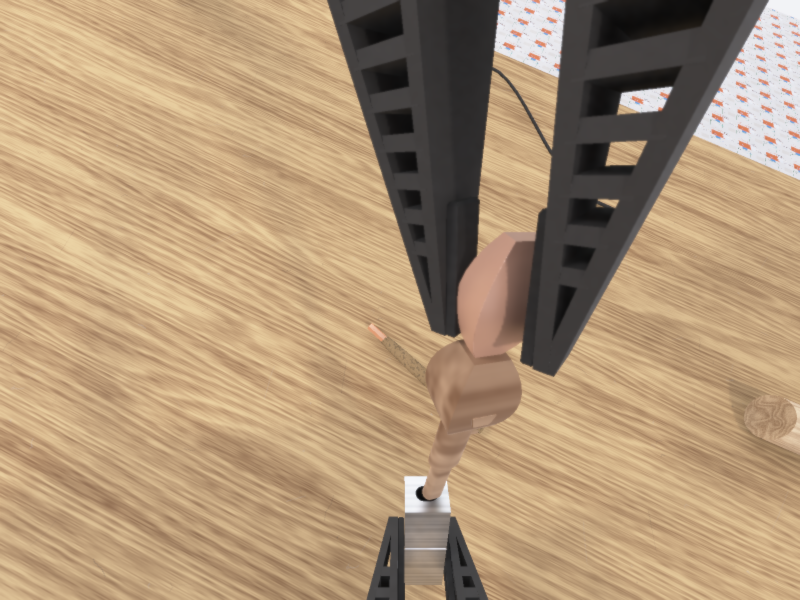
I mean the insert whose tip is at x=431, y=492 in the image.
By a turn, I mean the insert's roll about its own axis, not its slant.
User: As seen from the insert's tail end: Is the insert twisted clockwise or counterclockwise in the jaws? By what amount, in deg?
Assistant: Clockwise, 30.9°

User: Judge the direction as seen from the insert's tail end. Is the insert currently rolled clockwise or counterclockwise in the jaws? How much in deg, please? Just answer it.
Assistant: Clockwise, 30.9°

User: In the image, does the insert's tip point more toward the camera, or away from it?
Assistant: Away

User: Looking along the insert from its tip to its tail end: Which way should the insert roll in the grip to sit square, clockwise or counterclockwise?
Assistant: Clockwise
